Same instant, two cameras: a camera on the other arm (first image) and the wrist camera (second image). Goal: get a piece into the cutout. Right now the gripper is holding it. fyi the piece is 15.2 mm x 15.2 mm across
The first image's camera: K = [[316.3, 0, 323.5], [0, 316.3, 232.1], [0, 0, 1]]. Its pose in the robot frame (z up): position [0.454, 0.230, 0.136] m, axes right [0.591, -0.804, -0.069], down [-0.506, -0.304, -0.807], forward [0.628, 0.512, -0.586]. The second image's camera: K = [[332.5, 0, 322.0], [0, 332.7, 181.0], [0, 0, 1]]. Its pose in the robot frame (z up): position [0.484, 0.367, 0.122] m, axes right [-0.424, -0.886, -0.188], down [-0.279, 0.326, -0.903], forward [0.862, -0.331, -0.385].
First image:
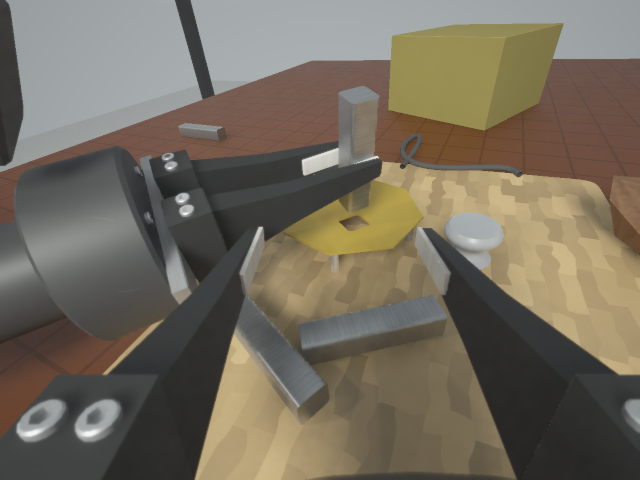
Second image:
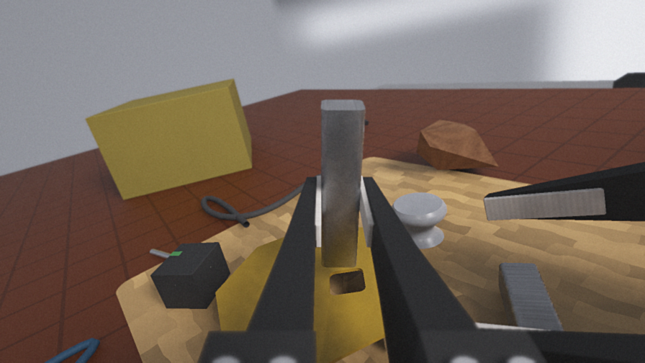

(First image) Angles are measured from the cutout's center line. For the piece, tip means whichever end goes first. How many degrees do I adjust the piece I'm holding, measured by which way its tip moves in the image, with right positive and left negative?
2.8°
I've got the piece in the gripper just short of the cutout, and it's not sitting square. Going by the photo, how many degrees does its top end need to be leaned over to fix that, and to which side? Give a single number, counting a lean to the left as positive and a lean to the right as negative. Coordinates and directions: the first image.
2.8°
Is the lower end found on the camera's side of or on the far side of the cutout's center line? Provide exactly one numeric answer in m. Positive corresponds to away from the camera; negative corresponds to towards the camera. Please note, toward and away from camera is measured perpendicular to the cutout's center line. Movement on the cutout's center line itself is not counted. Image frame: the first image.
0.0017
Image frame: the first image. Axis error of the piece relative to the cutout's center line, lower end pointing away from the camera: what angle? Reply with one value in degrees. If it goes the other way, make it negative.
11.1
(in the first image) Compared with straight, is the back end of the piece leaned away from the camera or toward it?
Toward the camera
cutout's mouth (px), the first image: [353, 222]
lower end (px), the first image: [353, 202]
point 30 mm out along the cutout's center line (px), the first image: [353, 180]
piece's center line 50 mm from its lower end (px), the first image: [357, 129]
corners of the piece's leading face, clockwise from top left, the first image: [337, 199], [357, 191], [370, 205], [349, 213]
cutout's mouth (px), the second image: [346, 280]
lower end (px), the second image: [338, 256]
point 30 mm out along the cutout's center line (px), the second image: [335, 225]
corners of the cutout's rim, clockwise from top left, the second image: [329, 272], [362, 267], [366, 290], [329, 296]
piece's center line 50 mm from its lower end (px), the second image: [341, 151]
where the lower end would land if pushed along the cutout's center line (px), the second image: [343, 280]
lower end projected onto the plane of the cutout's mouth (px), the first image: [353, 220]
